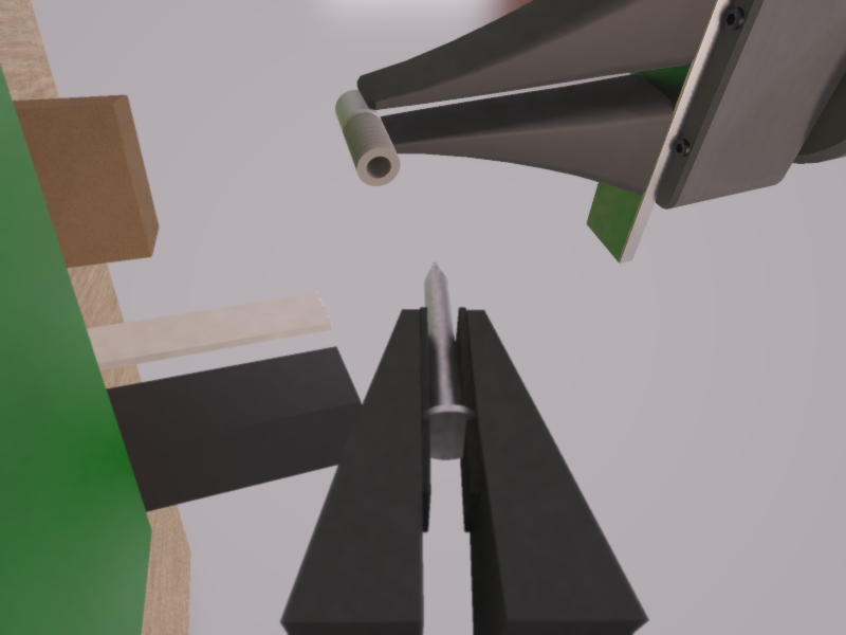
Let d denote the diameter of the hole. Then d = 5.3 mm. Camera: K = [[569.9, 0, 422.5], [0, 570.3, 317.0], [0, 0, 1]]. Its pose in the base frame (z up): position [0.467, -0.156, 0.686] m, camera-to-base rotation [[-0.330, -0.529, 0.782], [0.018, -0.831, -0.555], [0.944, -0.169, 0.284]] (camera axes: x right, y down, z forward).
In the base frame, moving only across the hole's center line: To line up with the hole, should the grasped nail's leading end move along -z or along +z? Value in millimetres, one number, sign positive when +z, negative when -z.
-3.5
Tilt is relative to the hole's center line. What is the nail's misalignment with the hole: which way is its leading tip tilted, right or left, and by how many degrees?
Right, 11 degrees
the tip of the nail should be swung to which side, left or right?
left
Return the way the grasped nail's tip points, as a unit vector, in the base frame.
[0.95, 0.08, 0.30]
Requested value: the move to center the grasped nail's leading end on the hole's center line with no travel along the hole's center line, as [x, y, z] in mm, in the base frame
[-0.2, 1.6, -3.5]
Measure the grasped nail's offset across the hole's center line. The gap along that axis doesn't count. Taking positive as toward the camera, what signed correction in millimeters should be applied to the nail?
+2.8 mm
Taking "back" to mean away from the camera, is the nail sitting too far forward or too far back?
too far back
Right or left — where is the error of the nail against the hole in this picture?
Right
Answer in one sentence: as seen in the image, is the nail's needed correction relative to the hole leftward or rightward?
Its needed correction is leftward.
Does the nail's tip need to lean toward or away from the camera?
It needs to lean toward the camera.
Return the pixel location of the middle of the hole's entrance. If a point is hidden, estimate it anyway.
(378, 167)
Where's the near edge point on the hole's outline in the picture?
(374, 157)
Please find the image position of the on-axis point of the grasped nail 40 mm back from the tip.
(448, 436)
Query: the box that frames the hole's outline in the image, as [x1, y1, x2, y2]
[366, 156, 391, 178]
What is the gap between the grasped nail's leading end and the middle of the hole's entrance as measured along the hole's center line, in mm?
29.4 mm
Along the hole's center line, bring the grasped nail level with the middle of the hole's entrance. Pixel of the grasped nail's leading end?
(394, 172)
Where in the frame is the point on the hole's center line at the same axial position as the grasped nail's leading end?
(416, 258)
